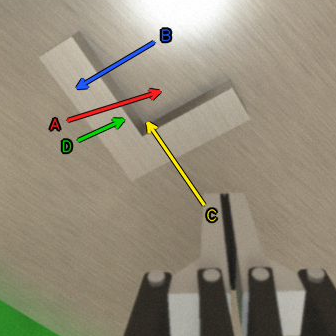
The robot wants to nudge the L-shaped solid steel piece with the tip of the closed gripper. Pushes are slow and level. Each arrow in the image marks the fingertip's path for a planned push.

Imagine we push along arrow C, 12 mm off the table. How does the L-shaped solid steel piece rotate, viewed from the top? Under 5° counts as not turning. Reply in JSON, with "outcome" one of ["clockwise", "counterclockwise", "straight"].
{"outcome": "straight"}

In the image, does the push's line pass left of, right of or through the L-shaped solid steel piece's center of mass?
Through it

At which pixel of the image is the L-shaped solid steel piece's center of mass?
(142, 114)

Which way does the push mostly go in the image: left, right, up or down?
up

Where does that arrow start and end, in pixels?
From (203, 204) to (148, 123)
